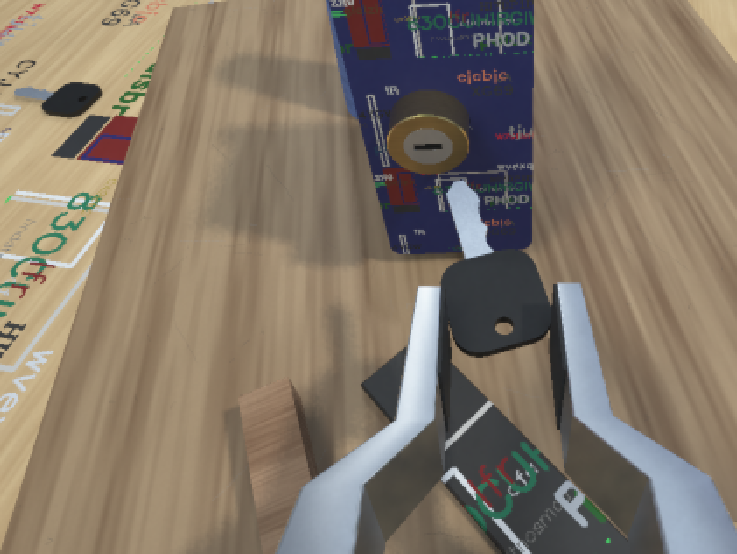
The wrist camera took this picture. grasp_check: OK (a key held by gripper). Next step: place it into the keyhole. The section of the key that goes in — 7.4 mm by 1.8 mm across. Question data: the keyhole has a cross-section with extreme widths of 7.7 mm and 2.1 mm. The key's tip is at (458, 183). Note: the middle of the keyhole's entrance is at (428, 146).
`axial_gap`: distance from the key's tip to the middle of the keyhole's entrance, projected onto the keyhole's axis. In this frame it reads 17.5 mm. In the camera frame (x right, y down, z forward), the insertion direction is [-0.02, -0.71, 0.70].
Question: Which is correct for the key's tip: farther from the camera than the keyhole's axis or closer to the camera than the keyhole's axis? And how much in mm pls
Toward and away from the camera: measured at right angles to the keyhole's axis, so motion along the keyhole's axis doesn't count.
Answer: closer, 5 mm
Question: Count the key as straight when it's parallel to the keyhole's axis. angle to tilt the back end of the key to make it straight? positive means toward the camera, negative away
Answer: +6°
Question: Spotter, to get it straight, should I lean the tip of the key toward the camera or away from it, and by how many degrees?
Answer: Away from the camera, 6°
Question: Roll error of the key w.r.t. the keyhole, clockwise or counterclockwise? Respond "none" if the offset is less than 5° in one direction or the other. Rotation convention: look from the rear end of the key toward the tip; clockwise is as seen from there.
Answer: none
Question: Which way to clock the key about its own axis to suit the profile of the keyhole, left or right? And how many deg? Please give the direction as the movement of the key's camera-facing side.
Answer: left, 1°
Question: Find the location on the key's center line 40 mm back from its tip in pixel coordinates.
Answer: (505, 332)
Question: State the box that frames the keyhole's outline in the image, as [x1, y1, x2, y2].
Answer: [413, 143, 442, 150]
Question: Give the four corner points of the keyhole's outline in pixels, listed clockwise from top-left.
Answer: (413, 144), (441, 143), (442, 149), (414, 150)
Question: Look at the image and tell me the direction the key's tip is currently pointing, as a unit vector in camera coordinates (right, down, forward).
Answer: [-0.27, -0.76, 0.59]
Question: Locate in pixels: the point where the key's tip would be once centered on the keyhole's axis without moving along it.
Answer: (424, 195)
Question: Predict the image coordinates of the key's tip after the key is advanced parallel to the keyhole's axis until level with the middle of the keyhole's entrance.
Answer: (459, 134)
